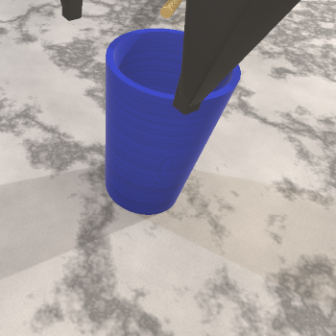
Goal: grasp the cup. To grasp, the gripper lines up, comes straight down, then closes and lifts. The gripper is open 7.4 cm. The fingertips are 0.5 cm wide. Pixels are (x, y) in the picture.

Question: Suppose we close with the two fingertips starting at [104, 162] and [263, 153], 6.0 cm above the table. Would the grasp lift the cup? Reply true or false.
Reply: false
